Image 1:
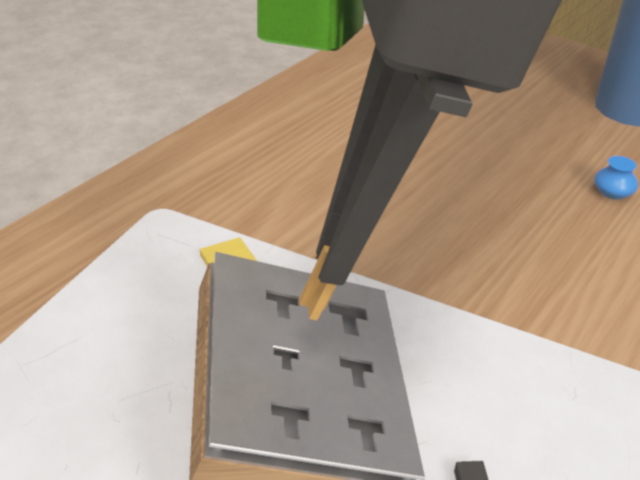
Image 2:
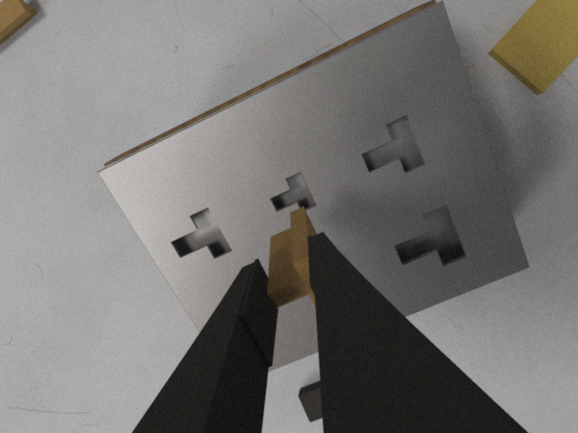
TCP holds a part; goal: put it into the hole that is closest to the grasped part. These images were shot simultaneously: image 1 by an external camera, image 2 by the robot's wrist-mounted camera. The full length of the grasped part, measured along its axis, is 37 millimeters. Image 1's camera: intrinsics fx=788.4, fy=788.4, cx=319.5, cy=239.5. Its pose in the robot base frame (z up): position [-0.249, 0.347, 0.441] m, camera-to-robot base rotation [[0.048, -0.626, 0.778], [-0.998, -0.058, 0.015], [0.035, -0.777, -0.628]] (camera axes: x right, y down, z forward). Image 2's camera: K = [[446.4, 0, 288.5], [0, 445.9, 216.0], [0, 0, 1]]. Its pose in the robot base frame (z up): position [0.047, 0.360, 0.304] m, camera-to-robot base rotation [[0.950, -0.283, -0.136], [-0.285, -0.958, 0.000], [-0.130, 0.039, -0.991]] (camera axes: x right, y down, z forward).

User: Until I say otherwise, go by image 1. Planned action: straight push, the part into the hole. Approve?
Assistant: Yes. It's lined up and straight, so slide it straight in.
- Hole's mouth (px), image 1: (287, 358)
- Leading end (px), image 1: (311, 311)
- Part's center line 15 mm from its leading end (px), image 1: (322, 289)
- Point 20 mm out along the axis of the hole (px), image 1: (300, 332)
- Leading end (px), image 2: (292, 232)
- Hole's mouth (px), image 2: (291, 197)
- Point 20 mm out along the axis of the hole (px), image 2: (291, 214)
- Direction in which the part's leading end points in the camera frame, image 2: [-0.02, -0.33, 0.94]
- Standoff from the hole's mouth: 35 mm
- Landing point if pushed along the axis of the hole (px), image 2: (291, 198)
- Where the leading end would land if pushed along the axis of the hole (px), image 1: (287, 359)
